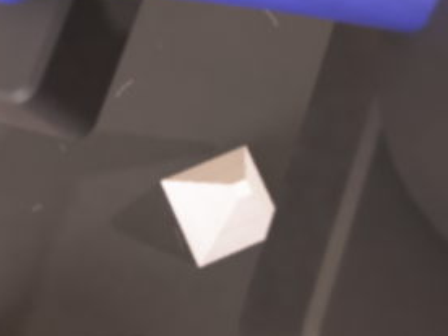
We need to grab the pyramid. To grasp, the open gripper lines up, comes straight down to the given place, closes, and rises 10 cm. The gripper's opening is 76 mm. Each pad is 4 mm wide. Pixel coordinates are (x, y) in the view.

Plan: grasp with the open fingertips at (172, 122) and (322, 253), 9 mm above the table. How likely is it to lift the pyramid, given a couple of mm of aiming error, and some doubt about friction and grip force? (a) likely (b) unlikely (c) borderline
c
